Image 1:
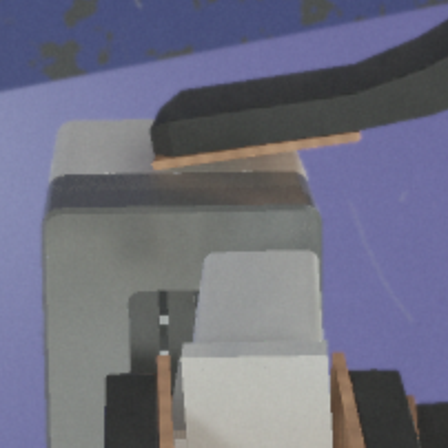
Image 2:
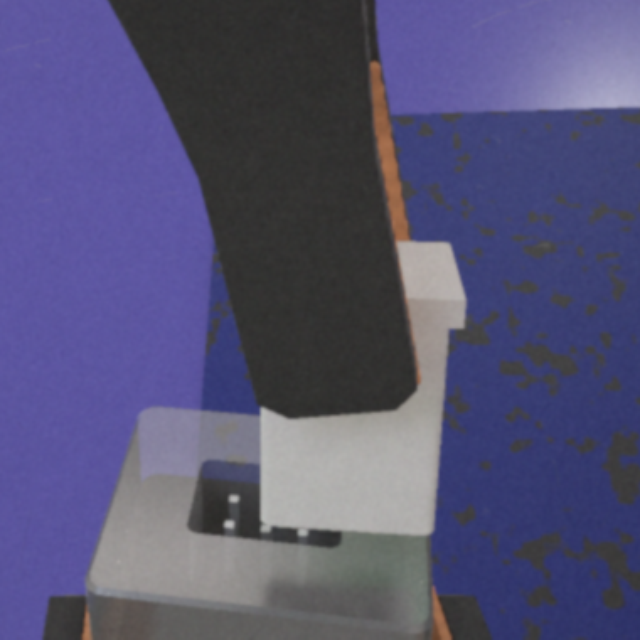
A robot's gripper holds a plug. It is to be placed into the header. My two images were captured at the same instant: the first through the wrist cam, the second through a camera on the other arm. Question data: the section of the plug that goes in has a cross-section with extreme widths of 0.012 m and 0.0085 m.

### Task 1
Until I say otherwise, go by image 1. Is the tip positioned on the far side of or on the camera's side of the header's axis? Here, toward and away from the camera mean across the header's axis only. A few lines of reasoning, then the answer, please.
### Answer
Image 1: tip at [264, 325], header at [183, 363]
Image 2: tip at [345, 496], header at [267, 501]
Let g be the gap along the axis, d the offset away from image 1's camera, and s the offset to the right in image 1
s ≈ 6.6 mm
In image 1 it looks -2.2 mm out along the axis: 0.44 g + 0.89 d - 0.06 s = -2.2
In image 2 it looks 0.6 mm out along the axis: 0.73 g - 0.02 d - 0.68 s = 0.6
Solving: g = 6.8 mm, d = -5.4 mm
Answer: Camera's side

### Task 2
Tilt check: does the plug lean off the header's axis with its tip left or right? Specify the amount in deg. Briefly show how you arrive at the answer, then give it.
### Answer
Tip at [264, 325]
10 mm back along its center line: [262, 391]
If it were straight, that would be at [278, 390]
The difference has a component of 15.8 px left
At about 14.71 px/mm, that's 15.8 / 14.71 = 1.1 mm
Its tail end leans asin(1.1 / 10) = 6° that way, so its tip points right
Answer: Right, 6 degrees

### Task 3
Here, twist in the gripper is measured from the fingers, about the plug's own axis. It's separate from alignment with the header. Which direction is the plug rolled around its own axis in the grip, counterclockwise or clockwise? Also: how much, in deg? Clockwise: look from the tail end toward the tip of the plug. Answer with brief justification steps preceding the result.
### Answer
Across its tip, its midline runs from [208, 327] to [321, 324]
Square in the fingers, that would run from [208, 324] to [322, 327]
So it's rolled about 3° counterclockwise
Answer: Counterclockwise, 3 degrees

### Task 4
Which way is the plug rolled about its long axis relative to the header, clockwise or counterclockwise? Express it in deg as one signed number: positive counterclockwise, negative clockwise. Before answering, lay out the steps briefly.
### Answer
Across its tip, its midline runs from [208, 327] to [321, 324]
Matched to the header, that would run from [208, 324] to [322, 327]
So it's rolled about 3° counterclockwise
Answer: 3
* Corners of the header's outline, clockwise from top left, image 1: [127, 291], [237, 289], [238, 434], [130, 436]
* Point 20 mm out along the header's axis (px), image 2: [269, 294]
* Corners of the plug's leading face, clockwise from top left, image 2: [265, 457], [423, 466], [434, 539], [260, 528]
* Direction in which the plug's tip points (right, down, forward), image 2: [0.02, 0.93, 0.35]
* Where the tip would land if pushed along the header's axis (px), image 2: [341, 564]
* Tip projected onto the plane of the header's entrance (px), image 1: [256, 288]
